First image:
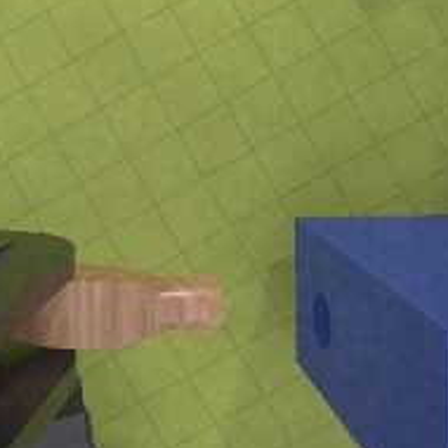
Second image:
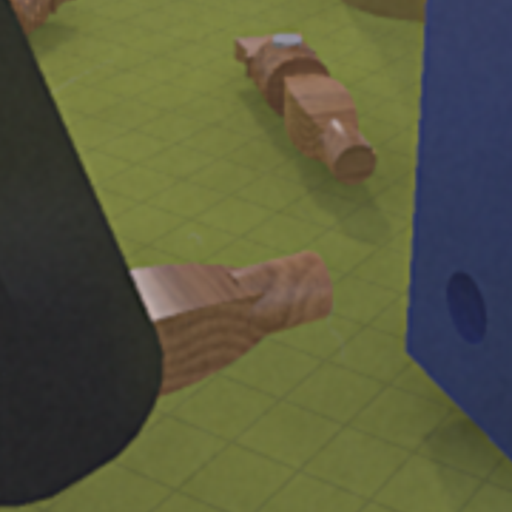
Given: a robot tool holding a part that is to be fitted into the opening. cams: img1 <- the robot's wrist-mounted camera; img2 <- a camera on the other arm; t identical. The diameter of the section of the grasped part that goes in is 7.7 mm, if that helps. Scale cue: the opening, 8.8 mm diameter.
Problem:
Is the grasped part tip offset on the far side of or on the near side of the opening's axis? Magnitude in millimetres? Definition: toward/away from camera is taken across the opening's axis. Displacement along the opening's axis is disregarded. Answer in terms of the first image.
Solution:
Near side, 6.8 mm
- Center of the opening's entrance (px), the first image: x=321, y=320
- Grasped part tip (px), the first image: x=217, y=302
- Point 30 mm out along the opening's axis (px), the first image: x=127, y=323
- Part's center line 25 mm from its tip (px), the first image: x=49, y=305
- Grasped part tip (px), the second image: x=317, y=284
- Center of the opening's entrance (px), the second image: x=466, y=307
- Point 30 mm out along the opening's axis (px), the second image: x=224, y=383
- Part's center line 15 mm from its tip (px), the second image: x=187, y=320
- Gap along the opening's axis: 17.1 mm
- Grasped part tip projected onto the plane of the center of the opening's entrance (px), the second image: x=447, y=248
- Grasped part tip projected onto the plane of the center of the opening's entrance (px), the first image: x=333, y=300
